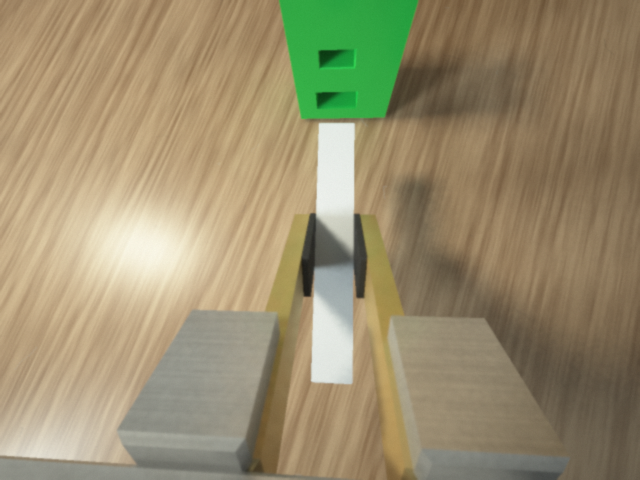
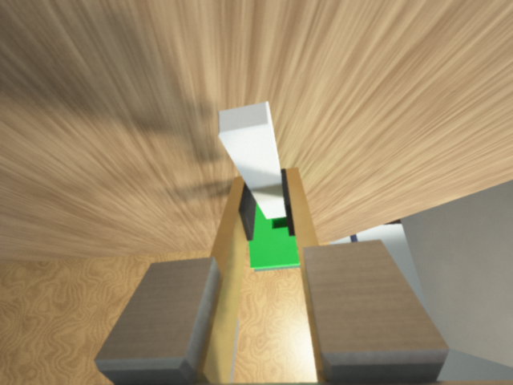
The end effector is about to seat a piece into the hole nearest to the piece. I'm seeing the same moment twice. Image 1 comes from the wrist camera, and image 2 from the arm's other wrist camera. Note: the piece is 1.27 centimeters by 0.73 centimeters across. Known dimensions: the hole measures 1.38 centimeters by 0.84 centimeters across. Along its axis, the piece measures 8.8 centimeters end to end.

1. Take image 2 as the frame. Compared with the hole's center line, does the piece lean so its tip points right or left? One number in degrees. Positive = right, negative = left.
0
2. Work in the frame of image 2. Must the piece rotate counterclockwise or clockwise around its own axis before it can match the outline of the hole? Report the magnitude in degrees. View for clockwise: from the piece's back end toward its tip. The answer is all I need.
0°
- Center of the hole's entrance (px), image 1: [337, 59]
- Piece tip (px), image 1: [336, 128]
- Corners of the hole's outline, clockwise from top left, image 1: [319, 51], [355, 50], [354, 67], [320, 68]
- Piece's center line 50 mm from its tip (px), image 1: [334, 261]
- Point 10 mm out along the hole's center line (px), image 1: [336, 82]
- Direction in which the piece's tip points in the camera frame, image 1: [0.03, -0.99, 0.17]
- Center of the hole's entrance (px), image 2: [280, 221]
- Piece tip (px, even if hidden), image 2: [276, 211]
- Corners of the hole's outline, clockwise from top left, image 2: [270, 217], [289, 215], [290, 226], [271, 228]
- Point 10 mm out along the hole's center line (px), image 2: [279, 218]
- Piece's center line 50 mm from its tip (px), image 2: [265, 179]
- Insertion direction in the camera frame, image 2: [0.19, 0.32, 0.93]
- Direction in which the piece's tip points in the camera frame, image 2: [0.19, 0.32, 0.93]
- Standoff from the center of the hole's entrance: 29.5 mm
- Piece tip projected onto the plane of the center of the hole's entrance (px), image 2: [280, 222]
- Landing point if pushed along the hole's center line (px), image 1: [337, 59]
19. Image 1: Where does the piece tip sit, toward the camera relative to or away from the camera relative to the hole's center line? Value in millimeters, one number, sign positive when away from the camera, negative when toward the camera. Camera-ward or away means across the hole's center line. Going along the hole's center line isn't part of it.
-0.1
